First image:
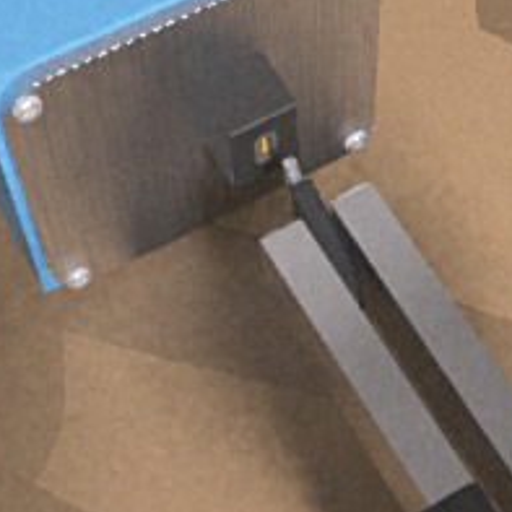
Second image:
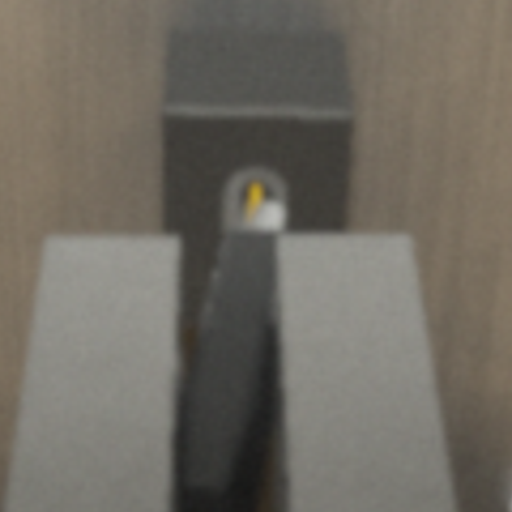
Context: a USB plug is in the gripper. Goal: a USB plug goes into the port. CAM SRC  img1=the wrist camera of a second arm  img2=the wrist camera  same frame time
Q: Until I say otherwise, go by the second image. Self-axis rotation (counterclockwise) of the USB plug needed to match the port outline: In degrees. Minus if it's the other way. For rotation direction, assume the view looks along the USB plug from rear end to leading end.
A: -2
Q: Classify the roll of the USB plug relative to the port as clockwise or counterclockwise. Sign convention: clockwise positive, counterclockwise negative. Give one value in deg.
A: -2
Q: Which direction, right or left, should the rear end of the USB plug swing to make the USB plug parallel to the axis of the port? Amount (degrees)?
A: right, 8°
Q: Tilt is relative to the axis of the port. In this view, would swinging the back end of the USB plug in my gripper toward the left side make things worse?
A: Yes
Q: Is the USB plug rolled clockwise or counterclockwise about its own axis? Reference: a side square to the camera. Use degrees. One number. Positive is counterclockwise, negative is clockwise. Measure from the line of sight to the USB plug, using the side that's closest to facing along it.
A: 11
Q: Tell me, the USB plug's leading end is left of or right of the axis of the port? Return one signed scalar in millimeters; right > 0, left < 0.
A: 1.1
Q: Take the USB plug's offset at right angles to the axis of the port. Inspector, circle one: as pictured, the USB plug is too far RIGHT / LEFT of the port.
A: Right
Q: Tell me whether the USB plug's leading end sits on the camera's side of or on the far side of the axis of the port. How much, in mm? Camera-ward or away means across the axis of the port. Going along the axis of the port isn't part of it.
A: camera's side, 3.0 mm
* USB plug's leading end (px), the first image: [289, 167]
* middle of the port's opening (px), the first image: [266, 147]
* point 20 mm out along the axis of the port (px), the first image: [313, 219]
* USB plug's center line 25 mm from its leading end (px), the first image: [335, 266]
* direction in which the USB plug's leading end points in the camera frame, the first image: [-0.39, -0.81, 0.44]
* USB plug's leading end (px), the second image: [268, 245]
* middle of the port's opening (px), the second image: [254, 224]
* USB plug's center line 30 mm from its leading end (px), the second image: [215, 476]
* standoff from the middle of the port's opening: 8.4 mm
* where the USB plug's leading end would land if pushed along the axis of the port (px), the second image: [266, 193]
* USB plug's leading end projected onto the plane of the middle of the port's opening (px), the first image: [269, 138]
